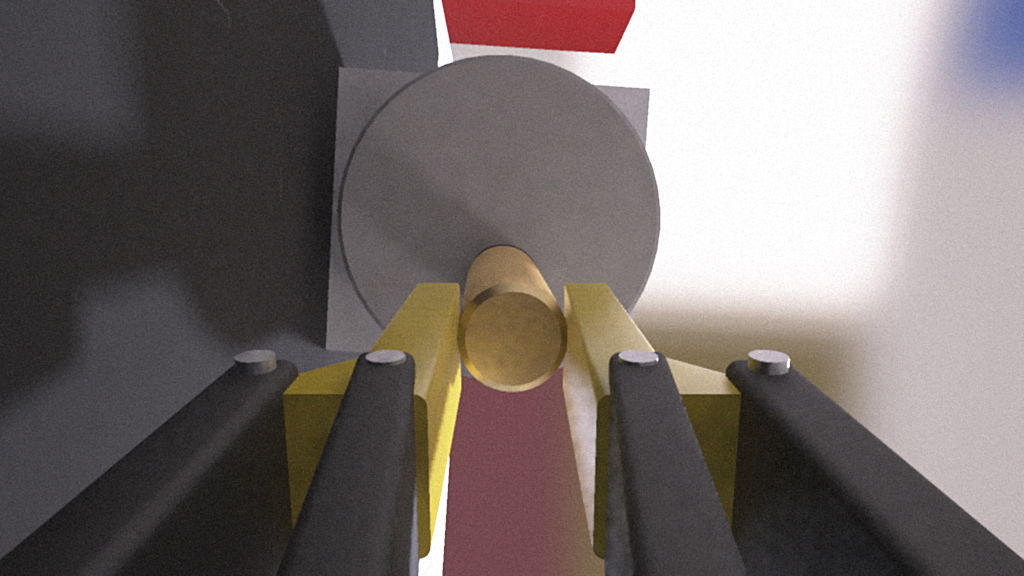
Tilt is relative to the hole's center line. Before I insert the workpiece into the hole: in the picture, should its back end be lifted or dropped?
Lifted
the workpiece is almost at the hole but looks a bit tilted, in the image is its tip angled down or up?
its tip is angled up.
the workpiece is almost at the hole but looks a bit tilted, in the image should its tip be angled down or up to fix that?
its tip should be angled down.
